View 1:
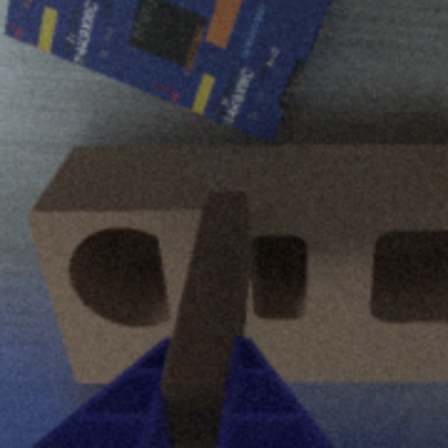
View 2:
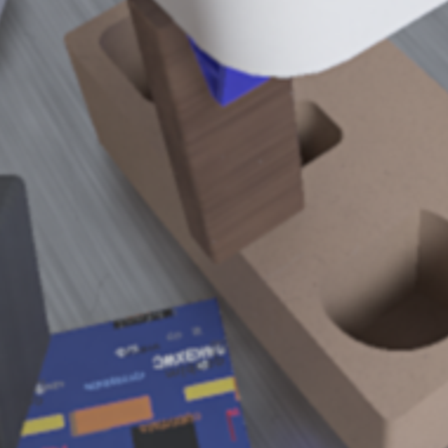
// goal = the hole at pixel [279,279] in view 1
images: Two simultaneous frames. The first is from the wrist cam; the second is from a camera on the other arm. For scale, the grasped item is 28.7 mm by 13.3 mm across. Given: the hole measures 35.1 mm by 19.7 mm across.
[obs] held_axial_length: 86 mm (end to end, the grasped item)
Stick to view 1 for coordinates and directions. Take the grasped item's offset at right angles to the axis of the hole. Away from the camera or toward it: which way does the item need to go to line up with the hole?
away

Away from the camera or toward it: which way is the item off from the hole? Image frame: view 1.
toward

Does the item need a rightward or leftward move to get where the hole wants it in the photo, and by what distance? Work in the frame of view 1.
Rightward, 18.1 mm

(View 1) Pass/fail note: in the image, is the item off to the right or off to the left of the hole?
Off to the left
